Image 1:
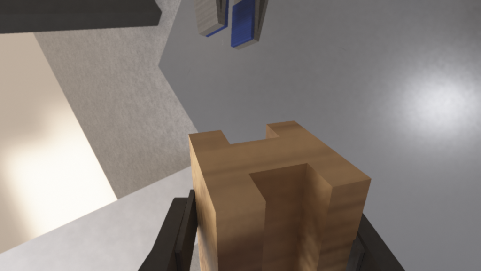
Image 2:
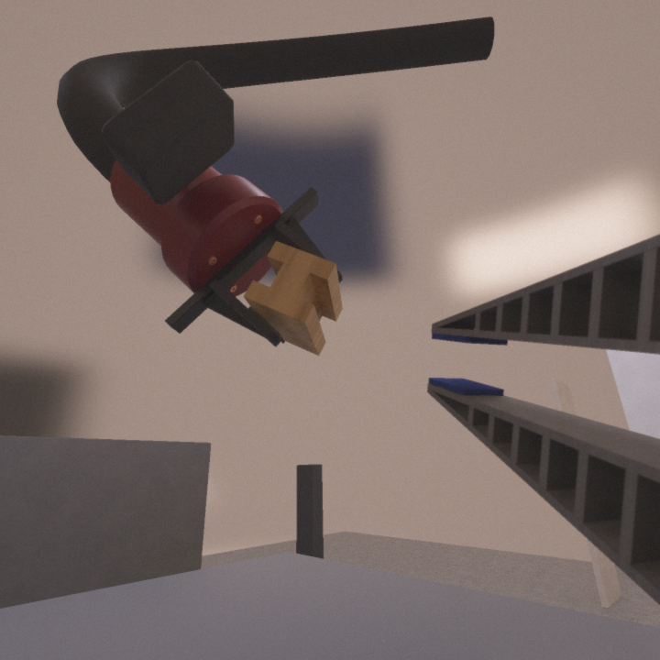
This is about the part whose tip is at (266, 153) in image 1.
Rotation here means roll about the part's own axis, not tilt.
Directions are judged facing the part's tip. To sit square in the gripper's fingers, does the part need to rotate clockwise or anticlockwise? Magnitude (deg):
clockwise, 17.5 degrees
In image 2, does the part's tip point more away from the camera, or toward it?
toward
